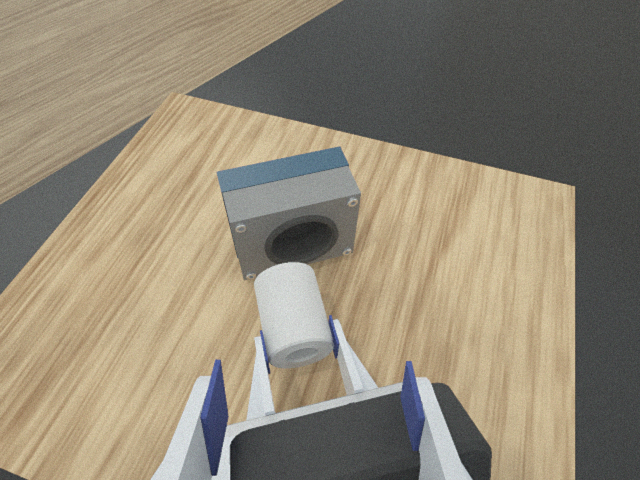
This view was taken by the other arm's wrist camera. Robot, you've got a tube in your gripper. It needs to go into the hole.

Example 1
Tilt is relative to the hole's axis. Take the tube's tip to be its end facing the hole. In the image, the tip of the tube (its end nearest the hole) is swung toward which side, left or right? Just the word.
right
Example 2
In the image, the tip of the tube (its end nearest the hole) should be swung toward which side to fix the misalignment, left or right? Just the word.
left
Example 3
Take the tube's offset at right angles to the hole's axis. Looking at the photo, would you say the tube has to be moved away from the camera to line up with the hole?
Yes
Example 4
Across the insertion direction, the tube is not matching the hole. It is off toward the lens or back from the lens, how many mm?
Toward the lens, 5.9 mm.
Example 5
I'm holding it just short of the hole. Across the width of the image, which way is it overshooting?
To the left.
